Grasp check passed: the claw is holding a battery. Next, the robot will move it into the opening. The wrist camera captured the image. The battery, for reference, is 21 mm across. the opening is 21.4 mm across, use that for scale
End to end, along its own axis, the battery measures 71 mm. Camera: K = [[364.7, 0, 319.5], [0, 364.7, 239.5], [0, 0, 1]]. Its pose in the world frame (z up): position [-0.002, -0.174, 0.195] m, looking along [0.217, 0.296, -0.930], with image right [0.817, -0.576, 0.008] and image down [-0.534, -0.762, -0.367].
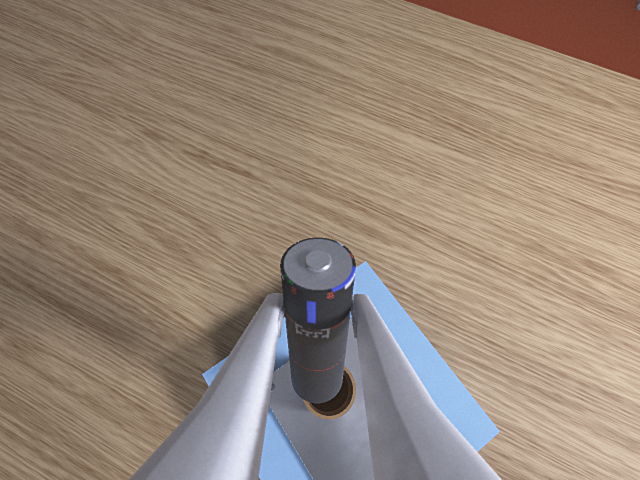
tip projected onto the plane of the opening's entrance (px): (317, 378)
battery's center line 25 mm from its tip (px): (317, 346)
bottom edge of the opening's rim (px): (329, 415)

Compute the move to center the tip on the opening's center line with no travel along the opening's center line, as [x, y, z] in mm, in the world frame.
[1.7, -6.7, 0.0]
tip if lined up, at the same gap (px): (329, 389)

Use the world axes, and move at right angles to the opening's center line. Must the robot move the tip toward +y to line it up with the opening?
no
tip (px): (317, 377)

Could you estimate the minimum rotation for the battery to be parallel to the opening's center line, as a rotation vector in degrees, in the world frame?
[20, -14, 0]
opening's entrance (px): (328, 389)

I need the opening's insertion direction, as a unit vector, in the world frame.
[0.00, 0.00, -1.00]
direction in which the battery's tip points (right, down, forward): [-0.01, 0.72, 0.70]

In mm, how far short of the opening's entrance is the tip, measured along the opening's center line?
Unclear from nearly end-on: probably 10 to 28 mm. A look from the side would settle it.
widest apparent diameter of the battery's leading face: 51 px
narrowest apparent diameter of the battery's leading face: 49 px

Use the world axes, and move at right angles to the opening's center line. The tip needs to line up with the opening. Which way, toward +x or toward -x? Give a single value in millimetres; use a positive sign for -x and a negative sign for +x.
-2

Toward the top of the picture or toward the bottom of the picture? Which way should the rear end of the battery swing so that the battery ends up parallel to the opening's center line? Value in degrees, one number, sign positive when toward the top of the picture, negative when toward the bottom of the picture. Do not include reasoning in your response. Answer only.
-24

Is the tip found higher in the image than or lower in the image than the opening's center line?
higher

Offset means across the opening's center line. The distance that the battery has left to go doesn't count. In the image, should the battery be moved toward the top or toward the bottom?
Bottom
